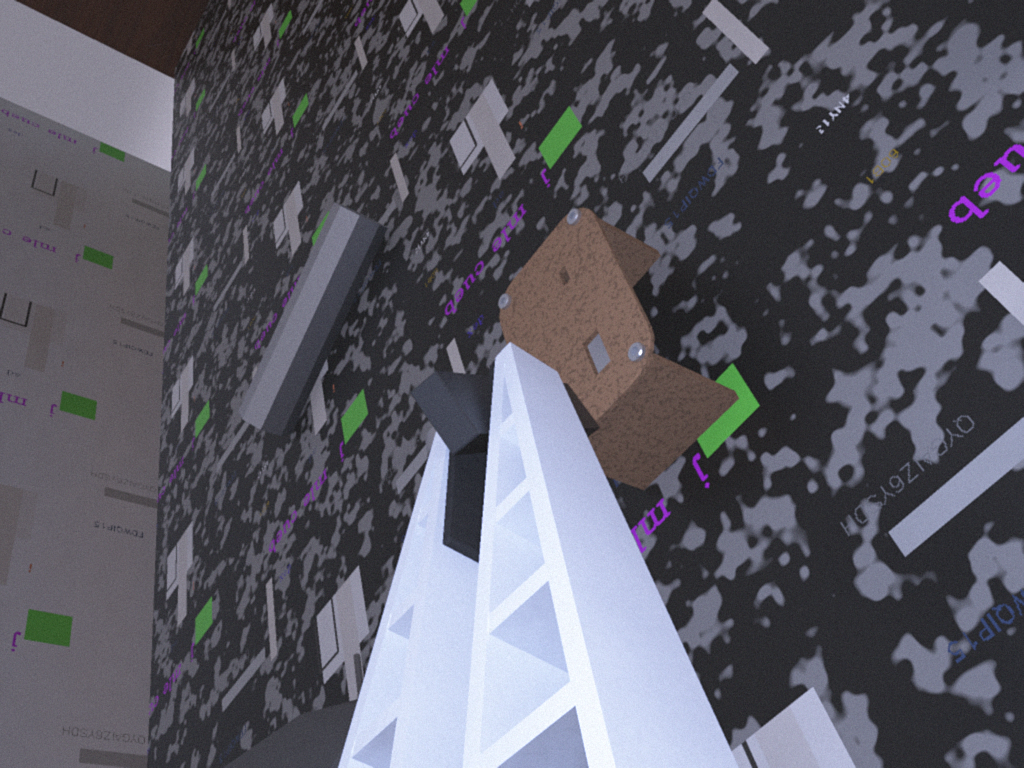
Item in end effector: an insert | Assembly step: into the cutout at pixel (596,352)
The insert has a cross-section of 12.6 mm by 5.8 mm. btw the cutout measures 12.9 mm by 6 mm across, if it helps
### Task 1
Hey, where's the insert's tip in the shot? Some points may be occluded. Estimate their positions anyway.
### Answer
[574, 413]
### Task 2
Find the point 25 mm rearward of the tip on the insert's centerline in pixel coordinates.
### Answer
[538, 412]
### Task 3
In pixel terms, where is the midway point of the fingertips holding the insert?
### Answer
[497, 396]
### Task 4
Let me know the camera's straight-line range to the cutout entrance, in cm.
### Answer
25.4 cm
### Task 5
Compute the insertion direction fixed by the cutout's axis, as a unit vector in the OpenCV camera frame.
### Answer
[0.79, 0.31, 0.53]
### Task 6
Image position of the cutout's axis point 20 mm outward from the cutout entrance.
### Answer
[536, 325]
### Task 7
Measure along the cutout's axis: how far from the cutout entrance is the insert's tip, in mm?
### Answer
18 mm
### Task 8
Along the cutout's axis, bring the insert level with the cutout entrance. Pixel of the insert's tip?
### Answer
[631, 435]
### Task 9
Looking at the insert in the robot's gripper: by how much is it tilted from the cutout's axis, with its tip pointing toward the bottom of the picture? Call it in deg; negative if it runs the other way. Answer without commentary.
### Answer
-5
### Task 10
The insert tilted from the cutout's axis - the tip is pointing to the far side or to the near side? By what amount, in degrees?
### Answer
38 deg to the far side
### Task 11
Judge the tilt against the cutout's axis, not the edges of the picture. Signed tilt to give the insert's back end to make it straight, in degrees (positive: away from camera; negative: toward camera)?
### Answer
+38°
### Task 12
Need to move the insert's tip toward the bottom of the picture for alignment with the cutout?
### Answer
no
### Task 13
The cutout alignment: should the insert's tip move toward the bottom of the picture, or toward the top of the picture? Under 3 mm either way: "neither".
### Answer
up
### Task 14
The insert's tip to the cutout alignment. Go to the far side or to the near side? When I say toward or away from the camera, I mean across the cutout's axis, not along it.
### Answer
far side
